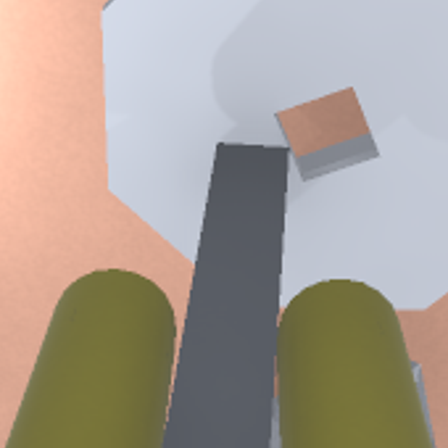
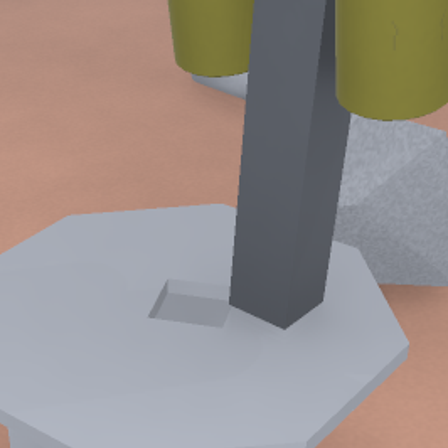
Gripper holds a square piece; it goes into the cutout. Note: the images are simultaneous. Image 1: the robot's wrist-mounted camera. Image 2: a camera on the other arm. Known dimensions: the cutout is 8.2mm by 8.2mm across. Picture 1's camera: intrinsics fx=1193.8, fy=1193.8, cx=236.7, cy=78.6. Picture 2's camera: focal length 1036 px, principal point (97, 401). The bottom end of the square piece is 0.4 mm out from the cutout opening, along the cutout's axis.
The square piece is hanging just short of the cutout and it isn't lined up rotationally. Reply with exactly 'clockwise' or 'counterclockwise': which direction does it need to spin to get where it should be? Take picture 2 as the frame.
counterclockwise
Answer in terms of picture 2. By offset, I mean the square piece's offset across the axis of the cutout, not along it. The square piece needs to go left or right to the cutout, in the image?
Left
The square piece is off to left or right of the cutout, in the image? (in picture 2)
Right
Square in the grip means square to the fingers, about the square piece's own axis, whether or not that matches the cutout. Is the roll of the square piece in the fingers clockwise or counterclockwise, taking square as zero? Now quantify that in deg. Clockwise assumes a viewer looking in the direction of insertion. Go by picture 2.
0°
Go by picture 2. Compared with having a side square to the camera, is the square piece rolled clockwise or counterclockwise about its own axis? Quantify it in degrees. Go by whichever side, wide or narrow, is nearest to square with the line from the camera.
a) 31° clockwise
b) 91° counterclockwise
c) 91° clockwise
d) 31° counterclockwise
a
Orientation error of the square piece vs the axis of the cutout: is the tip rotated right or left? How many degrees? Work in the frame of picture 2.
2° left
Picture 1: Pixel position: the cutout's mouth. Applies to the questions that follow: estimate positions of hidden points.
(327, 135)
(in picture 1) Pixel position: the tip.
(251, 176)
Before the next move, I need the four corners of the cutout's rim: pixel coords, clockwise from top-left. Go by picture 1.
(273, 113), (352, 86), (380, 156), (303, 182)
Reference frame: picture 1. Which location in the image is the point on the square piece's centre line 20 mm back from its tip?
(237, 292)
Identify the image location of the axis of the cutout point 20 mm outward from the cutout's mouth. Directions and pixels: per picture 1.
(336, 242)
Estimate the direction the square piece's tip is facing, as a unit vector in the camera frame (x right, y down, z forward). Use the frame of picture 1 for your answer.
[0.07, -0.42, 0.90]
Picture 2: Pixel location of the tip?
(276, 303)
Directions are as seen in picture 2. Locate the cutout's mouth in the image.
(194, 302)
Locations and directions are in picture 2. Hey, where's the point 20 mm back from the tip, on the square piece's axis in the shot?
(296, 126)
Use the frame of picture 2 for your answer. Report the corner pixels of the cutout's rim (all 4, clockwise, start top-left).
(167, 278), (239, 287), (222, 328), (147, 317)
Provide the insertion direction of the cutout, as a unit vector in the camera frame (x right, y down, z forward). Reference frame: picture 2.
[0.05, 0.79, 0.62]
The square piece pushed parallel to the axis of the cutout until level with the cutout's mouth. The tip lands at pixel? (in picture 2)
(275, 305)
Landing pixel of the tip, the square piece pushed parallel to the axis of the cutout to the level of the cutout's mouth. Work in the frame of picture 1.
(251, 174)
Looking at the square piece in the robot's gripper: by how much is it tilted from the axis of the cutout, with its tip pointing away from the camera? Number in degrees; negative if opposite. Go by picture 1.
-1
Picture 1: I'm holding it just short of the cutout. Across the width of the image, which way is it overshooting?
To the left.
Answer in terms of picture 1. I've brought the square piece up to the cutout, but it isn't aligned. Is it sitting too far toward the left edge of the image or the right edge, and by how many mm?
The left edge, 7.6 mm
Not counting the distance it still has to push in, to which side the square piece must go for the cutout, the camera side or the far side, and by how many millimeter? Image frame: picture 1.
To the camera side, 4.3 mm.
